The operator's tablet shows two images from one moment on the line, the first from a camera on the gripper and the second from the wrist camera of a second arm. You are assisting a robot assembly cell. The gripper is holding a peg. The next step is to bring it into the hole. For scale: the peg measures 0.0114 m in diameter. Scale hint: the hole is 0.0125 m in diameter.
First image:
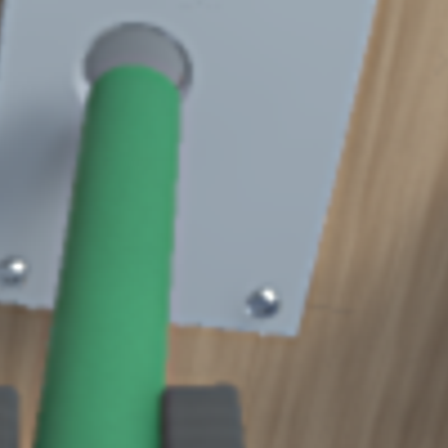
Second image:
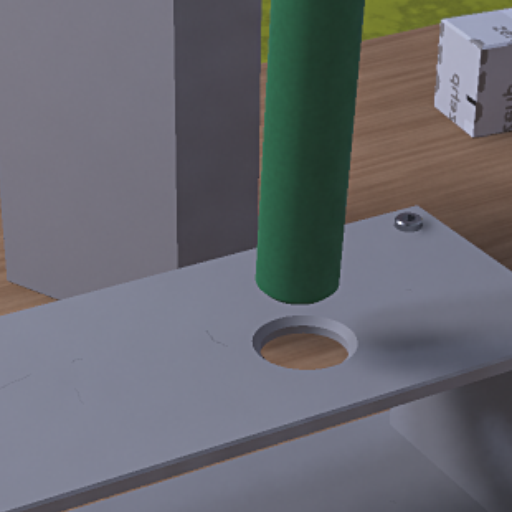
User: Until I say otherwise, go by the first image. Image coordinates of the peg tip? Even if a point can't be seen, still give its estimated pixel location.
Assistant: (134, 102)
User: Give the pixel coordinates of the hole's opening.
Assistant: (133, 75)
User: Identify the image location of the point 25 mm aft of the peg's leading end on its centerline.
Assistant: (121, 224)
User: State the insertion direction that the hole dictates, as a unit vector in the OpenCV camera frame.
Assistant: [0.03, -0.36, 0.93]
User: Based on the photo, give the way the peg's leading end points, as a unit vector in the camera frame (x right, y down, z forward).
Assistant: [0.08, -0.37, 0.93]
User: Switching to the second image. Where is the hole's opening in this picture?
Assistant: (304, 341)
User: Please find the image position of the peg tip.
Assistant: (296, 286)
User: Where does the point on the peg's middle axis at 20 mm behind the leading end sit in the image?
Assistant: (306, 152)
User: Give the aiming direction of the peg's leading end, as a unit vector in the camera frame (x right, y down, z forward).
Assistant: [-0.01, 0.79, 0.61]
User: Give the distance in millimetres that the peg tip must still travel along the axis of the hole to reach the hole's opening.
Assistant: 9.2 mm
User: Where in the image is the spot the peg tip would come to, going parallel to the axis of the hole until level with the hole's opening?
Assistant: (295, 344)
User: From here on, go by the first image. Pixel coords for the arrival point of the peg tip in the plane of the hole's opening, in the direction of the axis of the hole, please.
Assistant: (134, 63)
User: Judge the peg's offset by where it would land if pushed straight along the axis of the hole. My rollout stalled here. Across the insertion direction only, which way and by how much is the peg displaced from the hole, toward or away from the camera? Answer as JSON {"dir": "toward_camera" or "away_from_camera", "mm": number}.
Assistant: {"dir": "toward_camera", "mm": 1.6}
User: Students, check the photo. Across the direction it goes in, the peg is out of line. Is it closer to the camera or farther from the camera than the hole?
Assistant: Closer
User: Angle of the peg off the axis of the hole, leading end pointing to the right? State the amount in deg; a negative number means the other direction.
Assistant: 3
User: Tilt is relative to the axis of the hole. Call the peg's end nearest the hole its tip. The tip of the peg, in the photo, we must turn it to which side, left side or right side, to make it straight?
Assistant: left
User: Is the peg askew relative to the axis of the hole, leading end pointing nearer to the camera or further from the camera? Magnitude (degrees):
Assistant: 0°
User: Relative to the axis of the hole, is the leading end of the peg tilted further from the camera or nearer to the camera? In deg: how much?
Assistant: 0°
